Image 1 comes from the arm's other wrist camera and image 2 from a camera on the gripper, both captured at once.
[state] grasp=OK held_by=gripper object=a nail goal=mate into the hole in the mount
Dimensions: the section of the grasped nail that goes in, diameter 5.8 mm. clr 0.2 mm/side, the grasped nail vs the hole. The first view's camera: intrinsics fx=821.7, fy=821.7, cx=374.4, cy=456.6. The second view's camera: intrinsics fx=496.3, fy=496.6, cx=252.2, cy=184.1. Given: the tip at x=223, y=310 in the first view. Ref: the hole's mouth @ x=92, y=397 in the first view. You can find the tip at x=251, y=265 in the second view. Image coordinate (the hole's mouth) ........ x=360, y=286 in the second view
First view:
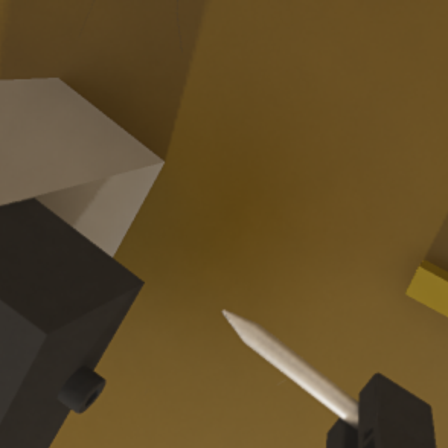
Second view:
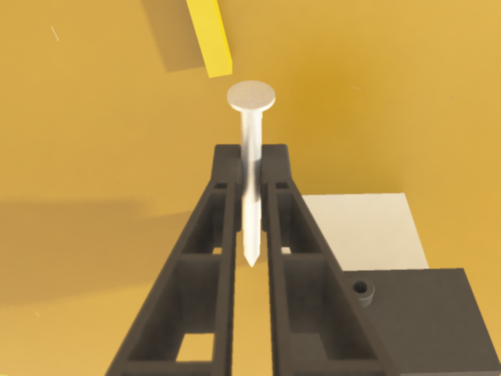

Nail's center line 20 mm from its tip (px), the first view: x=288, y=361
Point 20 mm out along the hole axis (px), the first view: x=154, y=442
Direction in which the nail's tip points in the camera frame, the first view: [-0.79, -0.61, -0.10]
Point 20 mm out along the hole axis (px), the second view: x=368, y=257
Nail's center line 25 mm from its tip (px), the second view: x=251, y=224
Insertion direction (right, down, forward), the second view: [0.00, 0.70, 0.72]
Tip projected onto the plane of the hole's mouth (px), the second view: x=251, y=289
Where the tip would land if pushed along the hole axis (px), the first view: x=168, y=269

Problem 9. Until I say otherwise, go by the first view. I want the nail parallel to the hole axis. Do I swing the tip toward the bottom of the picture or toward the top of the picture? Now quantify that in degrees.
0°

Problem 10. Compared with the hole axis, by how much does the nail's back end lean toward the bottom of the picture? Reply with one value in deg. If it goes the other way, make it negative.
0

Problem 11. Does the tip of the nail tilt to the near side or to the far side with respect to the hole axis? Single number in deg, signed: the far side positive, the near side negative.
1

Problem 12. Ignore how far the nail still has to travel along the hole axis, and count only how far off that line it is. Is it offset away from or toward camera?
Toward

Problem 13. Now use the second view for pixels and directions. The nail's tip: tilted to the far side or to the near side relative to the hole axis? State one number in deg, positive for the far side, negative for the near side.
1
